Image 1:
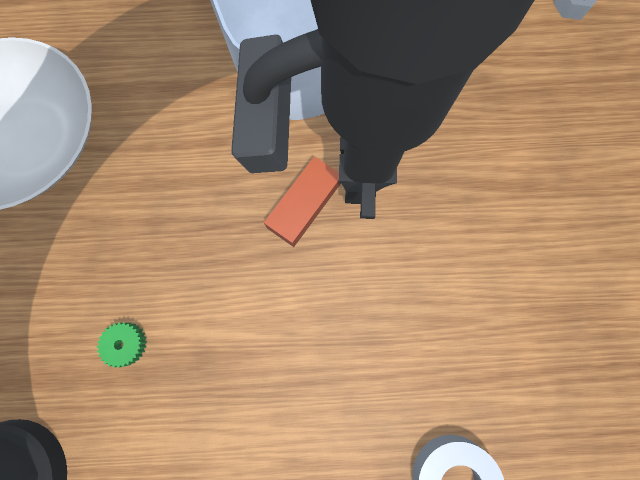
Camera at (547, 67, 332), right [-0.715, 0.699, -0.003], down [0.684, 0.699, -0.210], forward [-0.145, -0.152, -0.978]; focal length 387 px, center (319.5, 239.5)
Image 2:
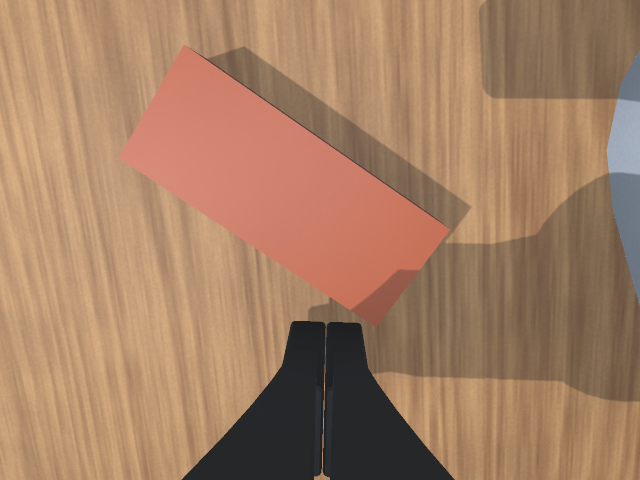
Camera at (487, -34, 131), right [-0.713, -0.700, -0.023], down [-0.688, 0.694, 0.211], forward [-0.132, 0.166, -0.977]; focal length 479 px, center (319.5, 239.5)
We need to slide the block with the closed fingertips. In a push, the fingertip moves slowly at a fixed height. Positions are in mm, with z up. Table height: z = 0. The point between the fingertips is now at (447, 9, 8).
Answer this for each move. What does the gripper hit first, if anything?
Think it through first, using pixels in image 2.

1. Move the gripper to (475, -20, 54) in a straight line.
Path of the gripper's tip: (325, 356) to (325, 251)
Height above the table: 8 mm to 54 mm
After 9 mm, a finger hits the block at (363, 317).
Answer: The block
